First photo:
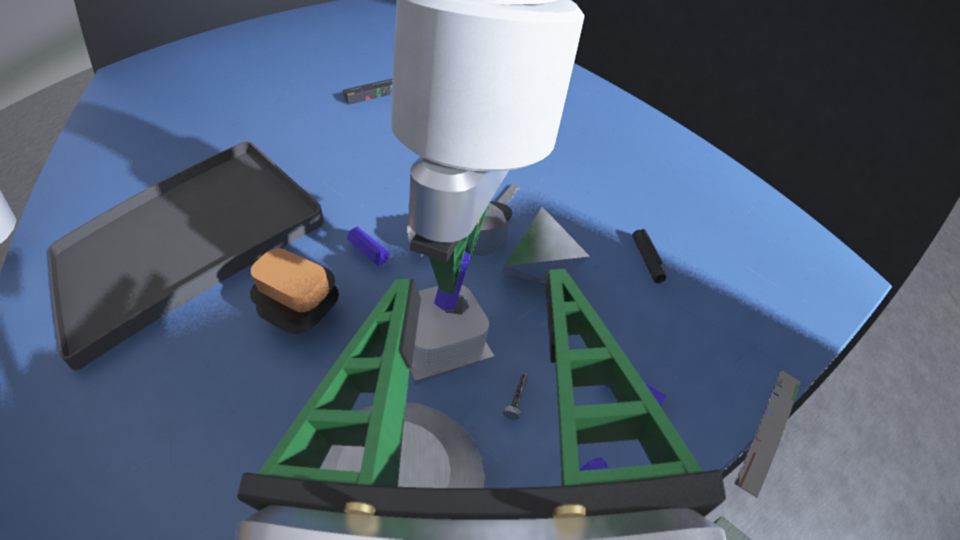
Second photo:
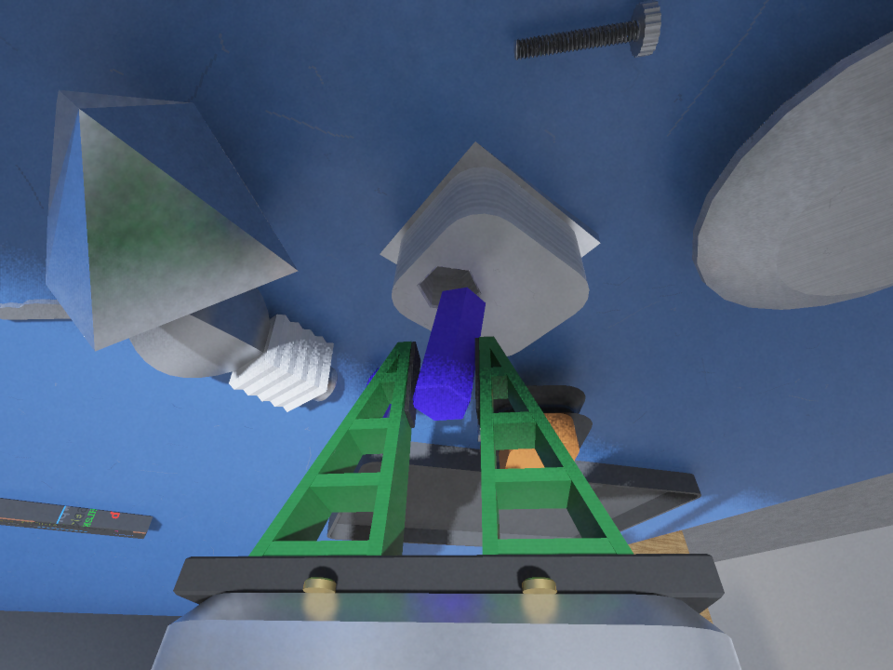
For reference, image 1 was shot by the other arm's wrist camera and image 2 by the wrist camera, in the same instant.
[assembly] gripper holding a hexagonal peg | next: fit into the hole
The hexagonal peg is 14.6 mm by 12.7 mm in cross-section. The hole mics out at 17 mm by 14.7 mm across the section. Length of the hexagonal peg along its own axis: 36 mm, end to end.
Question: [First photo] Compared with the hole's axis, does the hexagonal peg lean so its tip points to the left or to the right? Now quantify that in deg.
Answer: left, 7°

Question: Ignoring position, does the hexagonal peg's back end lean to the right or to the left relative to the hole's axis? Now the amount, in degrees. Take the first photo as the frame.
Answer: right, 7°

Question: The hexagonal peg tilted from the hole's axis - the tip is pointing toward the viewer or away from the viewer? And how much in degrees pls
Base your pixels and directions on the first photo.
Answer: toward, 4°

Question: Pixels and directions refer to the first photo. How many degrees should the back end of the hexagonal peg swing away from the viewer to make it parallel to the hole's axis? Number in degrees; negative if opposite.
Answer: -4

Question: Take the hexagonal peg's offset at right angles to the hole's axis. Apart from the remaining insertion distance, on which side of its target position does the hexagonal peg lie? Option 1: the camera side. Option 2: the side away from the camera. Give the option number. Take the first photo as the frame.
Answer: 1

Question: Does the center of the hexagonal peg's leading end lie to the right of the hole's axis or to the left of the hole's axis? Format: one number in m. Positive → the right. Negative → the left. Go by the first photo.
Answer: -0.0060

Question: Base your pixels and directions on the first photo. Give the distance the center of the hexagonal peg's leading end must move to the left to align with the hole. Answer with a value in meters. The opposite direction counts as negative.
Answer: -0.0060
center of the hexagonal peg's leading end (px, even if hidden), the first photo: [445, 303]
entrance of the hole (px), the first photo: [455, 304]
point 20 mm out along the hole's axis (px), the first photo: [458, 279]
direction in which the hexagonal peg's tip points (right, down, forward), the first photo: [-0.24, 0.76, 0.60]
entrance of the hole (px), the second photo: [449, 289]
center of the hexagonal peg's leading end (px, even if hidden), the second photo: [461, 305]
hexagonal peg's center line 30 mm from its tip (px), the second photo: [443, 385]
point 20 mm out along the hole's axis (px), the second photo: [446, 344]
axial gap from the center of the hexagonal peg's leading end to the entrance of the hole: 0.0011 m
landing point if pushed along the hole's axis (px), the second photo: [461, 302]
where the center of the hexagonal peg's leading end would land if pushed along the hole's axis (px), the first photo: [445, 304]
